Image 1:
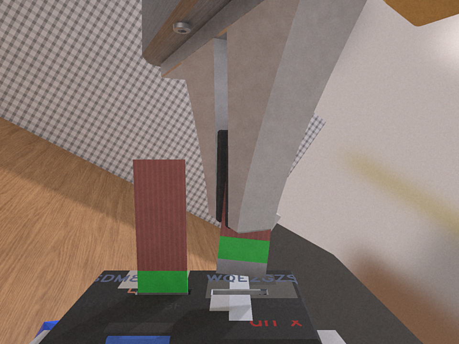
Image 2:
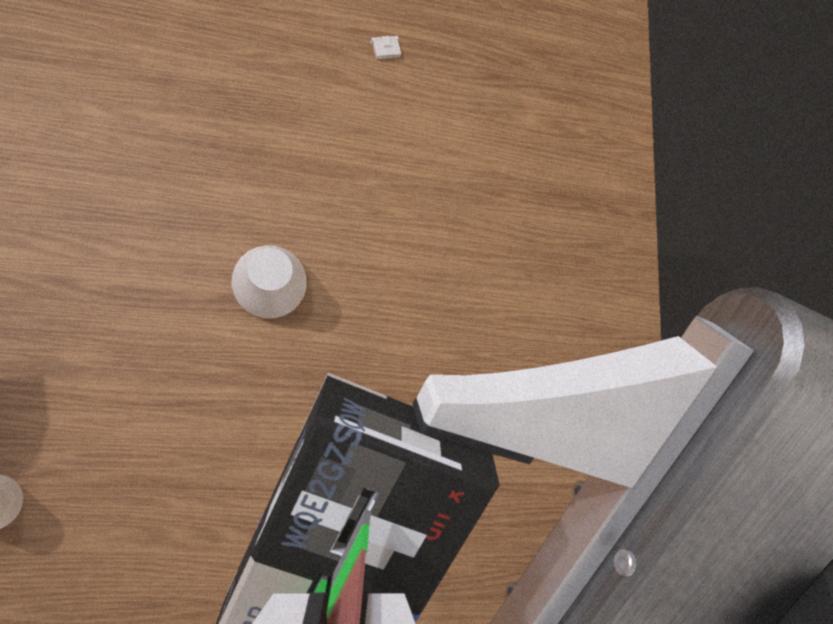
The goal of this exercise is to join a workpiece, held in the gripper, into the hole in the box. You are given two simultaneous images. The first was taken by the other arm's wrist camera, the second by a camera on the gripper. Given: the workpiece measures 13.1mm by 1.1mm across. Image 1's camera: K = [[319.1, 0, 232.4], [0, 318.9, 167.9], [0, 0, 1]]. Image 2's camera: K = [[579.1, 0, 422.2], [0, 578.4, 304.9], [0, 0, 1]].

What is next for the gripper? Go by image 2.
Swing the workpiece's tail end 6 degrees away from the camera, pivoting on its tip. Then guide it straight in.
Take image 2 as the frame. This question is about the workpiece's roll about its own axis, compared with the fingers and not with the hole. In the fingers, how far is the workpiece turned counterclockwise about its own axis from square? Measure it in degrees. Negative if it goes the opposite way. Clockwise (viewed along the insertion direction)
-25
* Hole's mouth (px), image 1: [239, 291]
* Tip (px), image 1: [240, 274]
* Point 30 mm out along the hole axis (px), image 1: [240, 180]
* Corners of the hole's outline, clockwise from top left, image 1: [212, 289], [266, 289], [267, 294], [212, 294]
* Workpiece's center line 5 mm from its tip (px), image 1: [242, 256]
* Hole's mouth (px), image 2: [354, 522]
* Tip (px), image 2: [352, 542]
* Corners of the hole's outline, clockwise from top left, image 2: [363, 488], [377, 493], [344, 555], [331, 550]
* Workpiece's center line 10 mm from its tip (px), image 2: [346, 584]
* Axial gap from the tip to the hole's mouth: 4.8 mm
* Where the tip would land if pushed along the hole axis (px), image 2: [354, 521]
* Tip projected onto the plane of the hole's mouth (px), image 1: [240, 291]
